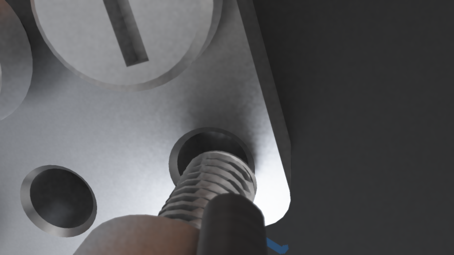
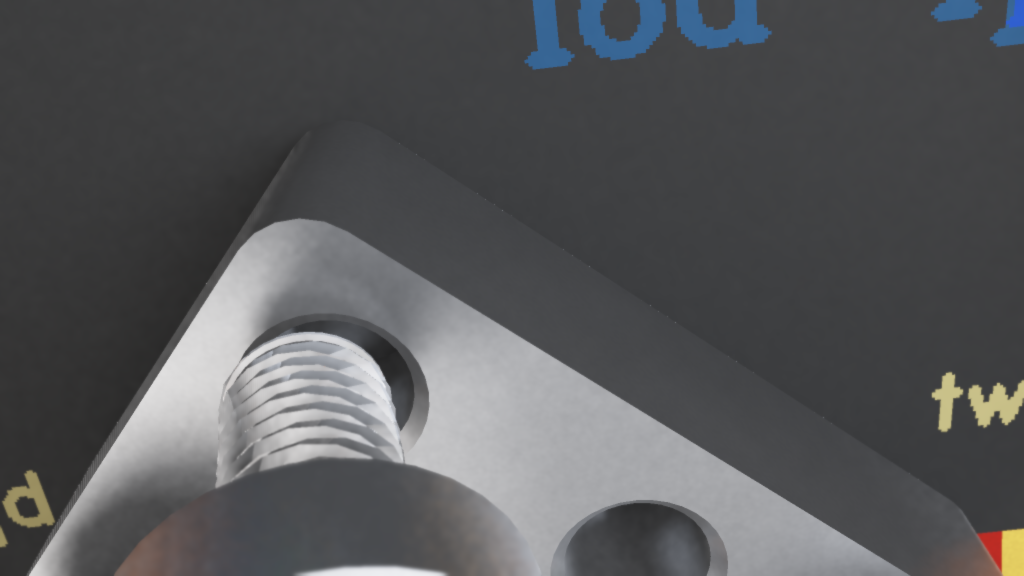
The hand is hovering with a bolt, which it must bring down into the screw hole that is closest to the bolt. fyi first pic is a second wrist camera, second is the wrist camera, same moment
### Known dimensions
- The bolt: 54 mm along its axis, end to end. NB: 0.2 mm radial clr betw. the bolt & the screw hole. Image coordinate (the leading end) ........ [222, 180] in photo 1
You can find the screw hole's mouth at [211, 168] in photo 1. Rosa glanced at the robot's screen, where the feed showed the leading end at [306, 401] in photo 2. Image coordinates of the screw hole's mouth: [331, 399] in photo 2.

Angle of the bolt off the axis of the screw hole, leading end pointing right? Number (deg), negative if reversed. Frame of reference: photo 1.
4

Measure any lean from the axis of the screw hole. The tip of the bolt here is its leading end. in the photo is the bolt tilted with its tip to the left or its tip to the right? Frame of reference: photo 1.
right

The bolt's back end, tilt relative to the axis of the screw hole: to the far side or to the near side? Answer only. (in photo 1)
Far side
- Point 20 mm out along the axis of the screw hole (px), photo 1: [197, 202]
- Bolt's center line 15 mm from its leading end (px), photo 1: [205, 215]
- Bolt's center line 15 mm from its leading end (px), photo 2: [313, 476]
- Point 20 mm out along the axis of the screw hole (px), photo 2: [305, 499]
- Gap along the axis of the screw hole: 6 mm
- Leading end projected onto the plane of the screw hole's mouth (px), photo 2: [314, 375]
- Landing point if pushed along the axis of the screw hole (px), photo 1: [225, 171]
